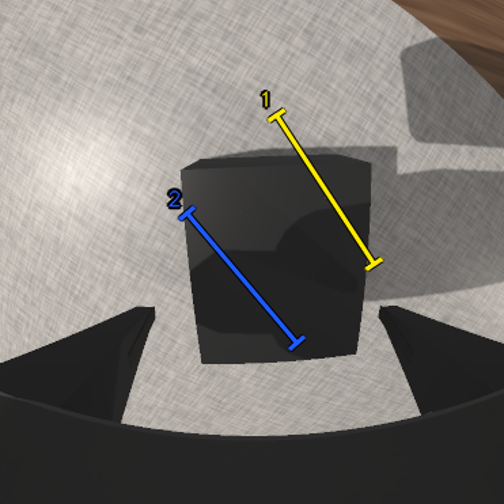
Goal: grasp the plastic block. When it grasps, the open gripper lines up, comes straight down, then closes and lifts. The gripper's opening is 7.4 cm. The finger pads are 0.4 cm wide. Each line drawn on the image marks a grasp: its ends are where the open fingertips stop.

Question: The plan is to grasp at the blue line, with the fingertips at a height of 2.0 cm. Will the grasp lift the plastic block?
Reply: No
